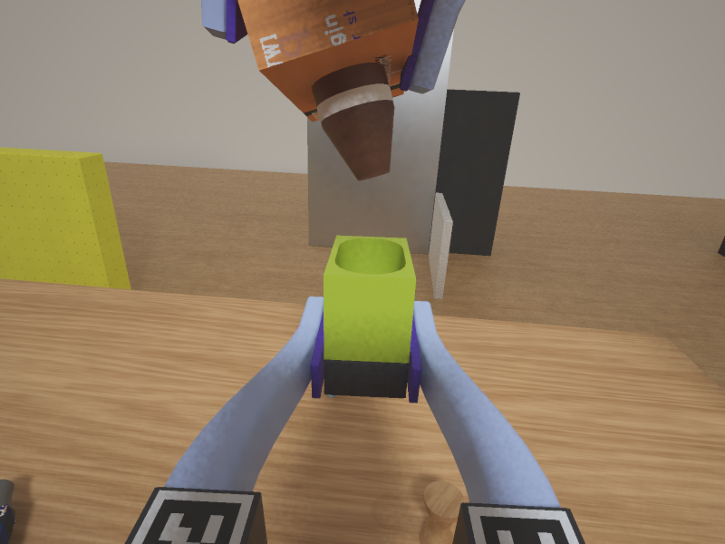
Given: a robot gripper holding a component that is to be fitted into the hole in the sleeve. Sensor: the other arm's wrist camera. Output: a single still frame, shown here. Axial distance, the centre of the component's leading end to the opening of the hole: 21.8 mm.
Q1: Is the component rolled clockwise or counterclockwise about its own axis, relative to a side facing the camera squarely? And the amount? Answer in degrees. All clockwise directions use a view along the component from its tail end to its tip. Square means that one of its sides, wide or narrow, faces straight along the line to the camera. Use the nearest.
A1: clockwise, 1°

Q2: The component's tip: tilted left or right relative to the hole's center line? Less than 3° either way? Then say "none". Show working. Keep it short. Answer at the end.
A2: Tip at (373, 176)
30 mm back along its center line: (342, 58)
If it were straight, that would be at (379, 47)
The difference has a component of 36.9 px left
At about 4.08 px/mm, that's 36.9 / 4.08 = 9.0 mm
Its tail end leans asin(9.0 / 30) = 17° that way, so its tip points right
So: right

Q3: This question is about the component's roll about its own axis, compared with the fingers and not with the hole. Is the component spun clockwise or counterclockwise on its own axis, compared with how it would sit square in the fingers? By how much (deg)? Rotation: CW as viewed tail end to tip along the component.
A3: clockwise, 5°

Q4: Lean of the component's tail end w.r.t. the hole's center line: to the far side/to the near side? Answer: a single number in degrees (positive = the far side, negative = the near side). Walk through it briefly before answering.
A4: If it were straight, the component would be seen about 82° from end-on
It's seen about 92° from end-on
Its tail end leans 92 - 82 = 10° to the far side, so its tip points to the near side
So: 10
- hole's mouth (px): (370, 253)
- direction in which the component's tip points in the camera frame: [0.27, 0.95, 0.17]
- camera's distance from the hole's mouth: 11.5 cm
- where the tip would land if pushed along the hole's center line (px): (370, 254)
